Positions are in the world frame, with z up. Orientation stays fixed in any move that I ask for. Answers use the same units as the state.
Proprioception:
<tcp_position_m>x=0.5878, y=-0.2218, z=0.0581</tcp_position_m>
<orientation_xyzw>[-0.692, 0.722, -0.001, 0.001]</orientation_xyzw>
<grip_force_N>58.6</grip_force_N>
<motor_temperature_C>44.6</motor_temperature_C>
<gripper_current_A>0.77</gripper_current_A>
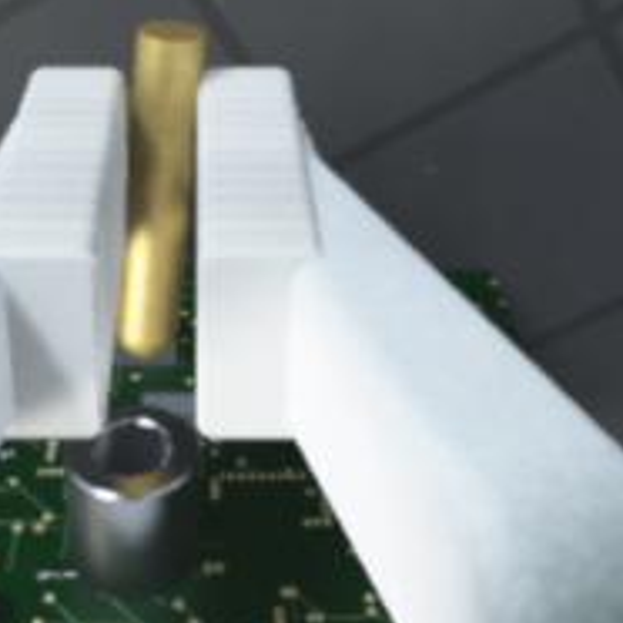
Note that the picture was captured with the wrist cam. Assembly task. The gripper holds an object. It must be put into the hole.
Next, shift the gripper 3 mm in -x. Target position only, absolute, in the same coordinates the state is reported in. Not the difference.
x=0.5848, y=-0.2218, z=0.0581
